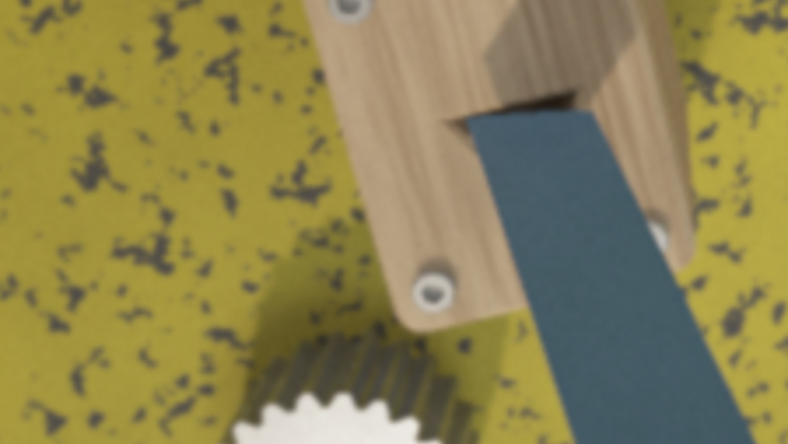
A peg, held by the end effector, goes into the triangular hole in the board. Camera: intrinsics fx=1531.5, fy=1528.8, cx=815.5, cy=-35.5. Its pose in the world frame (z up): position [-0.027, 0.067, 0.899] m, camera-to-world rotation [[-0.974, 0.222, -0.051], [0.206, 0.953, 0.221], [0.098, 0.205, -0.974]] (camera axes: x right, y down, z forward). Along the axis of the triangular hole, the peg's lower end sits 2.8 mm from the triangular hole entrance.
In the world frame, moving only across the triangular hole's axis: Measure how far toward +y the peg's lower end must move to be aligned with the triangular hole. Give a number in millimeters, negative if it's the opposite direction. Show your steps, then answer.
Move to the right ≈ -0.8 mm, along [-0.88, 0.48, 0.00]
Move away from the viewer ≈ 0.6 mm, along [0.48, 0.88, 0.00]
y: -0.8 × 0.48 + 0.6 × 0.88 = 0.1 mm
Answer: +0.1

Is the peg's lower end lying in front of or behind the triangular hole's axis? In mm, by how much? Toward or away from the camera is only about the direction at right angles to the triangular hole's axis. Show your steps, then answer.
Leading end at [527, 145], triangular hole at [522, 141]
Gap along the axis ≈ 2.8 mm
Pushed straight in, it lands at [529, 138]
Its miss has a component of 4.5 px toward the viewer
Scale that way ≈ 8.08 px/mm
Offset = 4.5 / 8.08 = 0.6 mm
Answer: In front, 0.6 mm

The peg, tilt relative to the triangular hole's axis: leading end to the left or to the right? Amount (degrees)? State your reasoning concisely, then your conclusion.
Leading end at [527, 145]
50 mm back along its center line: [634, 415]
If it were straight, that would be at [477, 334]
The difference has a component of 175.4 px to the right
At about 11.56 px/mm, that's 175.4 / 11.56 = 15.2 mm
Its back end leans asin(15.2 / 50) = 18° that way, so its leading end points to the left
Answer: Left, 18°

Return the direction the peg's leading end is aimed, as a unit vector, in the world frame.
[0.21, -0.24, -0.95]

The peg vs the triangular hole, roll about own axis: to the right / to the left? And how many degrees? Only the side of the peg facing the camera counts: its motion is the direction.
Right, 17°

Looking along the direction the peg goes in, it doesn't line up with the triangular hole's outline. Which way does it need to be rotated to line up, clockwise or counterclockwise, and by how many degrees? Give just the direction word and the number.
counterclockwise 17

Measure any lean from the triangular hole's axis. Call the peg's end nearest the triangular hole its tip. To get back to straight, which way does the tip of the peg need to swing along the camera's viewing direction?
Away from the camera

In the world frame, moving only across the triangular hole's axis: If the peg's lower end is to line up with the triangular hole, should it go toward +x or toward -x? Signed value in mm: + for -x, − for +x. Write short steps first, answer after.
Move to the right ≈ -0.8 mm, along [-0.88, 0.48, 0.00]
Move away from the viewer ≈ 0.6 mm, along [0.48, 0.88, 0.00]
x: -0.8 × -0.88 + 0.6 × 0.48 = 1.0 mm
Answer: -1.0

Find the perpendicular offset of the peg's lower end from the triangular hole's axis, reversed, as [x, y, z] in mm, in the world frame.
[0.9, 0.1, 0.0]

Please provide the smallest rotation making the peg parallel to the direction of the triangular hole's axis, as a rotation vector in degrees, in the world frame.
[14, 12, 0]
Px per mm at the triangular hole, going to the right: 8.5
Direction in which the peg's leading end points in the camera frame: [-0.35, -0.38, 0.86]
